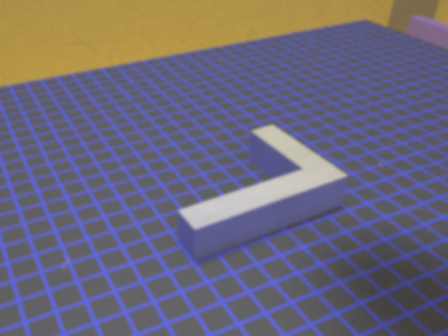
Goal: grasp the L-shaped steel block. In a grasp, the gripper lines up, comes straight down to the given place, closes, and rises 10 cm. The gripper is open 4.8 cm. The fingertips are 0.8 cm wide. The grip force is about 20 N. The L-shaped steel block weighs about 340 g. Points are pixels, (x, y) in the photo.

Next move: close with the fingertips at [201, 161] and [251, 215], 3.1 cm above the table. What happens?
The fingers miss it, and close on air.
